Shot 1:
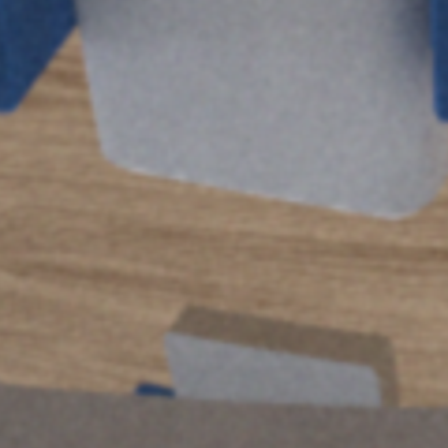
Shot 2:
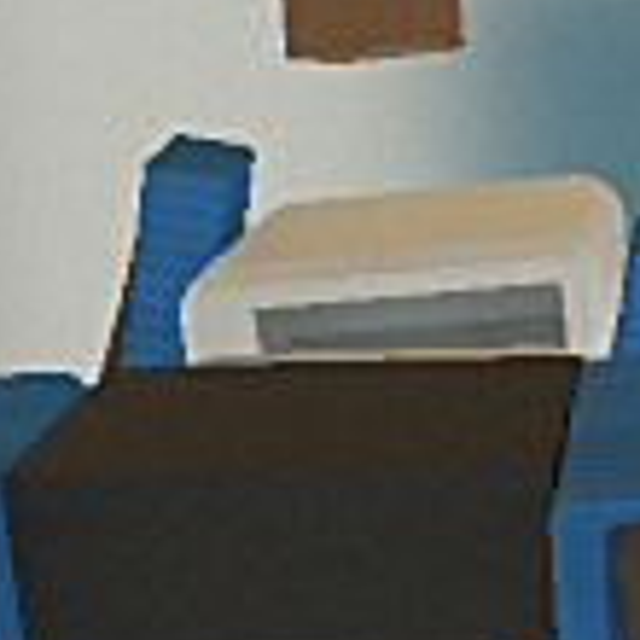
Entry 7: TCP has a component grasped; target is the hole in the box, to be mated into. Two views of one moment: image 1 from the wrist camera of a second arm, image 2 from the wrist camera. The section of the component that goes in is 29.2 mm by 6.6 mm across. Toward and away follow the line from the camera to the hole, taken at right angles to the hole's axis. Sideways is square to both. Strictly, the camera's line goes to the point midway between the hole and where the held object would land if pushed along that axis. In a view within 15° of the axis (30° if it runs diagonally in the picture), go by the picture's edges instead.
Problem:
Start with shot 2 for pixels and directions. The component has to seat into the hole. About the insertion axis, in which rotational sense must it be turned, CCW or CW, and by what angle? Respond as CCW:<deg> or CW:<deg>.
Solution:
CCW:3
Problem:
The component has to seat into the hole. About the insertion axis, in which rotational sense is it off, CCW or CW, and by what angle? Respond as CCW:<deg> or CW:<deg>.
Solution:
CW:3
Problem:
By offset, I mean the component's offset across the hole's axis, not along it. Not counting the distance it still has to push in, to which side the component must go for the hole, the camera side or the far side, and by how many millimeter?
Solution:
To the far side, 3 mm.
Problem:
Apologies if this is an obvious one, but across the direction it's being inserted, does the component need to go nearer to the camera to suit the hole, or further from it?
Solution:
further
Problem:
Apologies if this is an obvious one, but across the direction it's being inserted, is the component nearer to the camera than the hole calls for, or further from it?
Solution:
nearer
